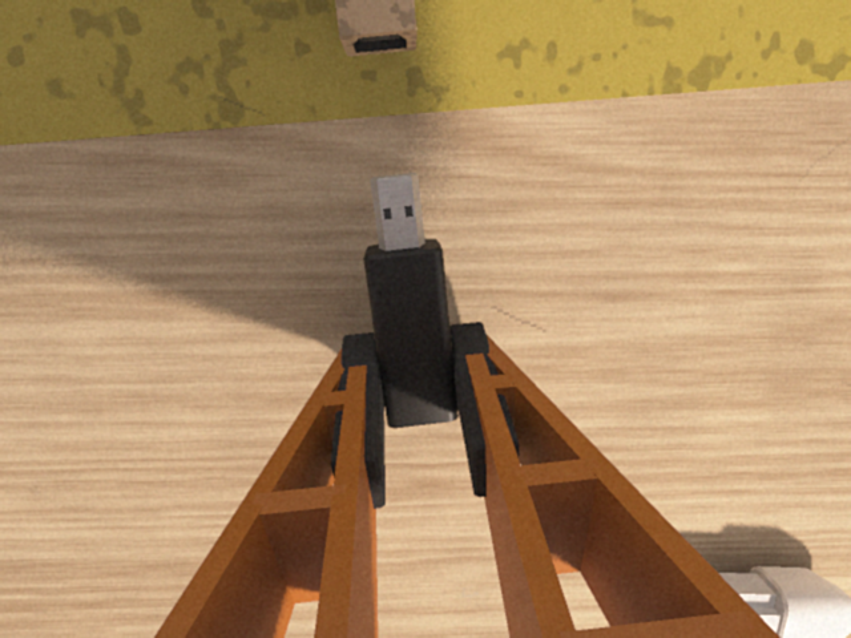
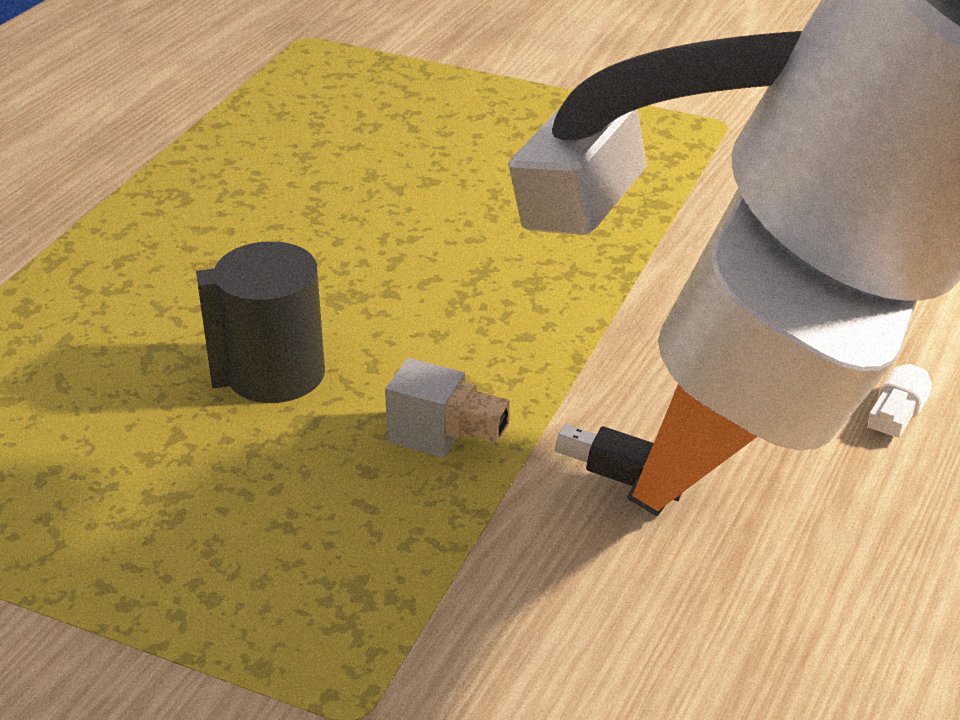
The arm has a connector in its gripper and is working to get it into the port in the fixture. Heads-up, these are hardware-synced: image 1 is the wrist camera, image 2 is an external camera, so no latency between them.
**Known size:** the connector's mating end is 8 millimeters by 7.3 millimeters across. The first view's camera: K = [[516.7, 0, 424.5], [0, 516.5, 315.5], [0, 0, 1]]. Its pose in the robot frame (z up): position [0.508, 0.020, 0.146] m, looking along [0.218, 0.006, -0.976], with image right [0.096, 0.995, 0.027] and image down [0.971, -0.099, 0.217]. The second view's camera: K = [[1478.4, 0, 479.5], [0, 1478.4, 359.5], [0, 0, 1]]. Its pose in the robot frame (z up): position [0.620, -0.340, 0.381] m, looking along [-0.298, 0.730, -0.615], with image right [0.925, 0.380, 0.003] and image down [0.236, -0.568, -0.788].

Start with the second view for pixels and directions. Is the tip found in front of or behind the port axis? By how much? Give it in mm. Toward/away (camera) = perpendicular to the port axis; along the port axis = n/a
0.0 mm
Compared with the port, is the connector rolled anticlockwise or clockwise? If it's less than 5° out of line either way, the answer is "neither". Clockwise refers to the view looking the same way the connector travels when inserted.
neither
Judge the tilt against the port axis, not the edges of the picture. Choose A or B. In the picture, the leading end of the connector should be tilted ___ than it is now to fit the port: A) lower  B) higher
A
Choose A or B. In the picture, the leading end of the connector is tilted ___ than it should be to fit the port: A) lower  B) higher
B
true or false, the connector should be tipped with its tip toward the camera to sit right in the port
false
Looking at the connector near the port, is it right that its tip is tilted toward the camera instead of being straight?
Yes
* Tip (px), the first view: (394, 175)
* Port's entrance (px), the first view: (380, 43)
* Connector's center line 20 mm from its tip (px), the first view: (407, 290)
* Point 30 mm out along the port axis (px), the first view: (400, 233)
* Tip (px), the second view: (559, 436)
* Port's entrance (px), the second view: (503, 421)
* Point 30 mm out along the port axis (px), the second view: (586, 443)
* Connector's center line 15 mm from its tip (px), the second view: (601, 450)
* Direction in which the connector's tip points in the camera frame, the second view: [-0.92, -0.30, 0.23]
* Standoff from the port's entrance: 20.4 mm
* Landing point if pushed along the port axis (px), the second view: (503, 421)
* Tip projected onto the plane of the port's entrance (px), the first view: (380, 43)
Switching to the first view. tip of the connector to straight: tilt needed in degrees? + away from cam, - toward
+5°
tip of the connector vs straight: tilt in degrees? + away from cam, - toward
-5°
